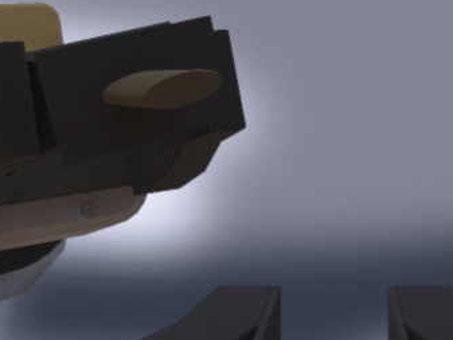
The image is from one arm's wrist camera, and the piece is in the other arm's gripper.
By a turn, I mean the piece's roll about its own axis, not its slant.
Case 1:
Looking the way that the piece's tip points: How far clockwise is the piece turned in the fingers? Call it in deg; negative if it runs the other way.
+9.0

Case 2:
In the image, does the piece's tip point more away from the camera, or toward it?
toward
